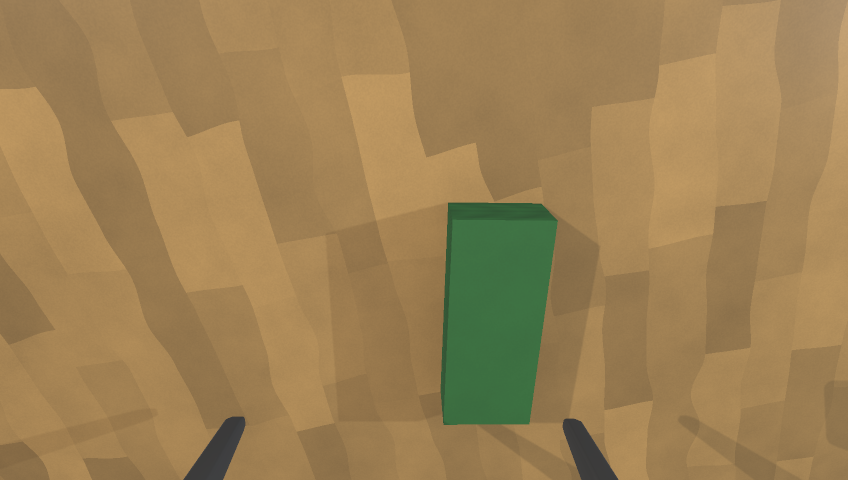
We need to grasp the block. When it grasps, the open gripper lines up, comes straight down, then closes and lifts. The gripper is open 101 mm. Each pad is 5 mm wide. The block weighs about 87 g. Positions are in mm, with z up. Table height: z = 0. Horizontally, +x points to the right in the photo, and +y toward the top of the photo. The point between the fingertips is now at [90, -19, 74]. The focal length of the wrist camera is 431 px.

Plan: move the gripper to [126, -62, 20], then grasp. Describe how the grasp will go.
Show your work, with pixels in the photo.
Open fingertips: [378, 403] and [591, 405]
Their height above the table: 20 mm
Way in: clear.
The fingers overlap it by 3 mm from their tips.
Width at the pads: 40 mm
Once gripped, the pads press on it head-on.
Weight: about 87 g
Center of mass: [490, 318], 42 mm horizontally from the middle of where it's gripped
The pads can hold that.
Answer: It's held firmly, and lifts cleanly.

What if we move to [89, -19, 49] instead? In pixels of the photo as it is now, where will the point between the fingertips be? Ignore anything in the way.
[405, 372]

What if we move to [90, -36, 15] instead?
[408, 354]

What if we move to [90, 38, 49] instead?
[404, 226]
